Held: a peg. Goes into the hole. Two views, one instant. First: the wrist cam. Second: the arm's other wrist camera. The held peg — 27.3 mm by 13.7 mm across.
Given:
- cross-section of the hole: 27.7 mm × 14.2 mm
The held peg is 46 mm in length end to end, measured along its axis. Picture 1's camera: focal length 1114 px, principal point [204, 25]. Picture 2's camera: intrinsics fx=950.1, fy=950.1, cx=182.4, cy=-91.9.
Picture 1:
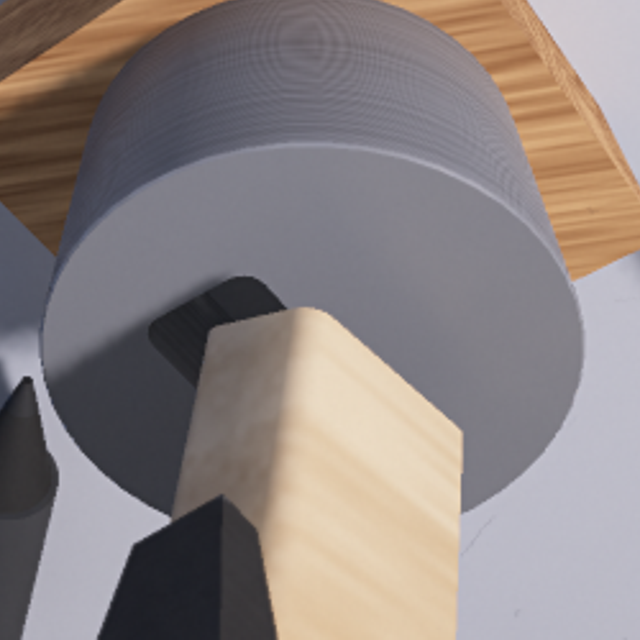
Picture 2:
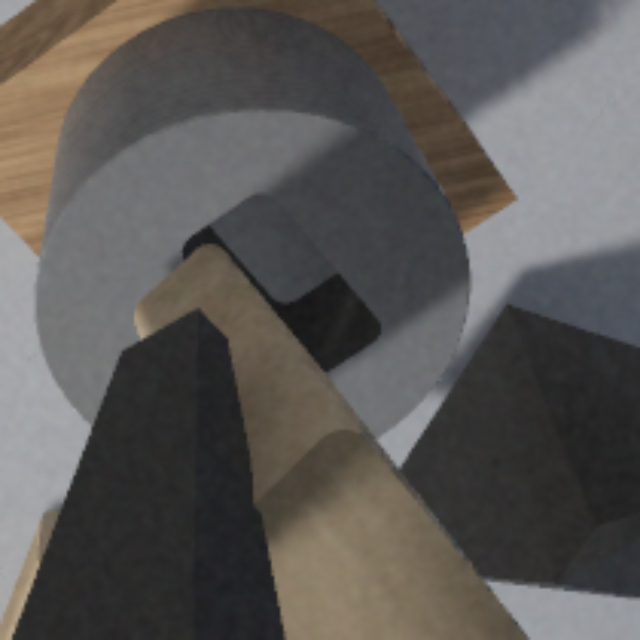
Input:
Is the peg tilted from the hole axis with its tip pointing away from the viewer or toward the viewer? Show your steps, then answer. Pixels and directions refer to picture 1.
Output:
If it were straight, the peg would be seen about 46° from end-on
It's seen about 64° from end-on
Its rear end leans 64 - 46 = 18° away from the viewer, so its tip points toward the viewer
Answer: Toward
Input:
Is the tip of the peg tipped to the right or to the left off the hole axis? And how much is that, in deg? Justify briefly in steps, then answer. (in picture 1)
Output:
Tip at [338, 386]
20 mm back along its center line: [313, 604]
If it were straight, that would be at [352, 570]
The difference has a component of 39.5 px to the left
At about 12.0 px/mm, that's 39.5 / 12.0 = 3.3 mm
Its rear end leans asin(3.3 / 20) = 9° that way, so its tip points to the right
Answer: 9° right
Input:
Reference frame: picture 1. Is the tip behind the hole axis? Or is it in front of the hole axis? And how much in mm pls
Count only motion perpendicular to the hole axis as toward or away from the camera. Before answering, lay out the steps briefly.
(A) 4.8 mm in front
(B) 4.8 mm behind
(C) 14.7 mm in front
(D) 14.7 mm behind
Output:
Picture 1: tip at [338, 386], hole at [272, 383]
Picture 2: tip at [238, 357], hole at [283, 291]
Let g be the gap along the axis, d the offset away from picture 1's camera, and s the offset to the right in picture 1
s ≈ 6.6 mm
In picture 1 it looks 0.2 mm out along the axis: 0.72 g + 0.7 d - 0.03 s = 0.2
In picture 2 it looks 6.2 mm out along the axis: 0.63 g - 0.77 d - 0.11 s = 6.2
Solving: g = 5.2 mm, d = -4.8 mm
Answer: A
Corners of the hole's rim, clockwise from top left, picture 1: [137, 329], [250, 267], [402, 435], [292, 485]
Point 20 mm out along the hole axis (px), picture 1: [273, 553]
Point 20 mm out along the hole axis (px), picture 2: [311, 415]
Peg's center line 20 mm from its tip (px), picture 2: [286, 439]
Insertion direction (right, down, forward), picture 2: [-0.05, -0.27, 0.96]
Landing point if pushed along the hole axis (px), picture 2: [234, 327]
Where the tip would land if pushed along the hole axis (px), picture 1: [335, 347]
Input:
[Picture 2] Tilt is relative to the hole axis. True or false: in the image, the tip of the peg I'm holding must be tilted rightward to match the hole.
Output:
True
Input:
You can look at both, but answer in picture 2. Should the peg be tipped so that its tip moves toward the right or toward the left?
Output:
Its tip should move toward the right.
